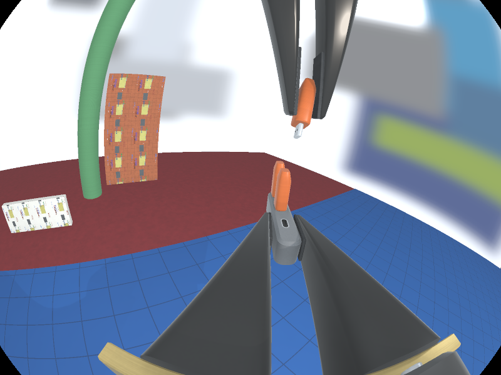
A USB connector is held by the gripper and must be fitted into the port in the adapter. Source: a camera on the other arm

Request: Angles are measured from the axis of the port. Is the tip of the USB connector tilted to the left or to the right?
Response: The tip is tilted to the left.
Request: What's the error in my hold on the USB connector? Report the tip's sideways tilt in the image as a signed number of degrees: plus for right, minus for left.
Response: -5°
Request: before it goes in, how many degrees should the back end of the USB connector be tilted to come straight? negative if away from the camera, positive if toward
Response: +19°
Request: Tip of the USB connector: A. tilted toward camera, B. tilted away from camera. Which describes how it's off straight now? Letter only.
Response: A
